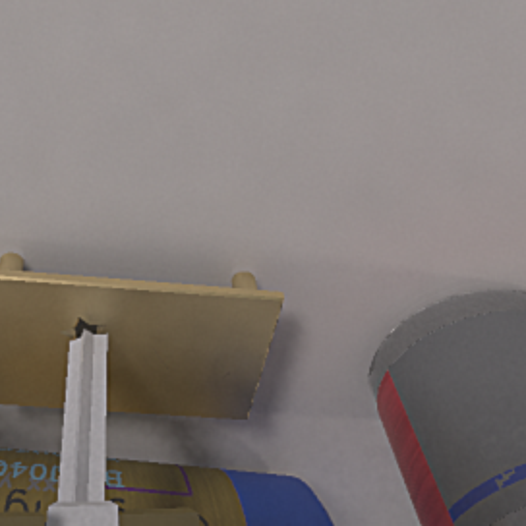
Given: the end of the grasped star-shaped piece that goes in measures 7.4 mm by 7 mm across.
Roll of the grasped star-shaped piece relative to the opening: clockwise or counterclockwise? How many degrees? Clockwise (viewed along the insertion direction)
Counterclockwise, 3 deg
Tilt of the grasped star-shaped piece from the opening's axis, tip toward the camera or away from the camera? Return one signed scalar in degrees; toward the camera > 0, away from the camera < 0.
+2
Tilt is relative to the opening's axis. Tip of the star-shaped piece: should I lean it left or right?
Right.
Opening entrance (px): (84, 334)
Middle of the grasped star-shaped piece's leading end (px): (90, 341)
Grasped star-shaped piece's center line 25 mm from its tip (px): (83, 486)
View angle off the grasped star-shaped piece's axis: 54 deg
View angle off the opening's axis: 51 deg
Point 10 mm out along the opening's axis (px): (79, 382)
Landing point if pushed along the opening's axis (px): (90, 335)
